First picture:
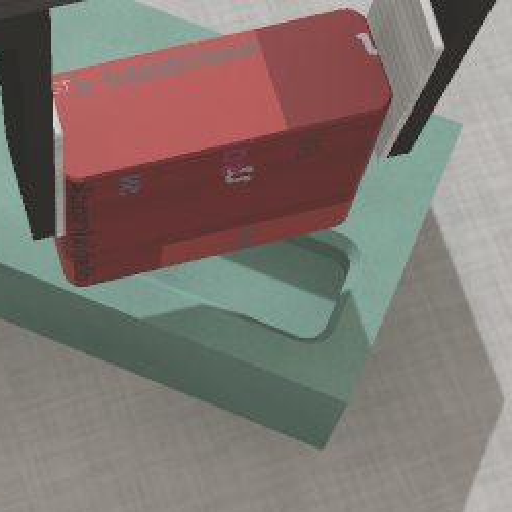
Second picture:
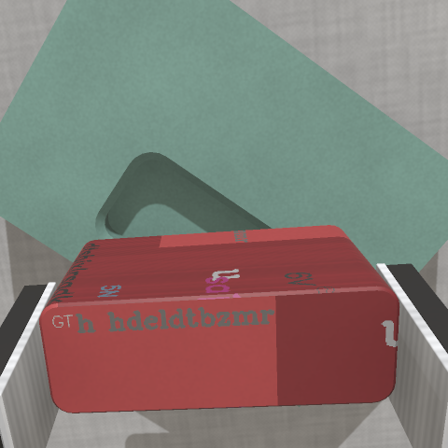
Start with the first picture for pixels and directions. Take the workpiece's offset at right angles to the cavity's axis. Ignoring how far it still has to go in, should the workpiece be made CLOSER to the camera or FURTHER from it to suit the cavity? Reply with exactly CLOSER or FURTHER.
FURTHER
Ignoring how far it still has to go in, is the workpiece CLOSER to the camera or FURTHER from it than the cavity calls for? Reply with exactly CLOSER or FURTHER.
CLOSER
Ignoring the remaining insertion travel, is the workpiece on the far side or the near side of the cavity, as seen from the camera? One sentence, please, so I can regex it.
It is on the near side.
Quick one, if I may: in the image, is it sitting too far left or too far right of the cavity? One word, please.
left
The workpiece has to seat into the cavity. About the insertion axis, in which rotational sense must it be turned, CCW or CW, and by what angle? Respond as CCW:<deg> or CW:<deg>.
CW:38
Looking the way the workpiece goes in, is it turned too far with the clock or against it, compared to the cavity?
Against it
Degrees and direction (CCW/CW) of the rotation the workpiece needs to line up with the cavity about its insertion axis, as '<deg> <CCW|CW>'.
38 CW
